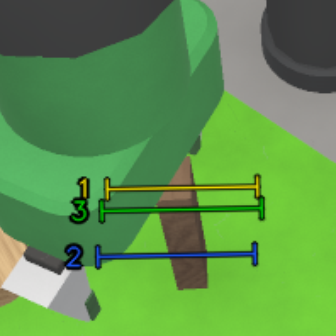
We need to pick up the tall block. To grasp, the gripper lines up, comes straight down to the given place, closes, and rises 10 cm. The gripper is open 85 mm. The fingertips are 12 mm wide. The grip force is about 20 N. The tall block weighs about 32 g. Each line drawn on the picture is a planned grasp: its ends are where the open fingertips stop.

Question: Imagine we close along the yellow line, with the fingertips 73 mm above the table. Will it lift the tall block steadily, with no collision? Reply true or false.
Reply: true
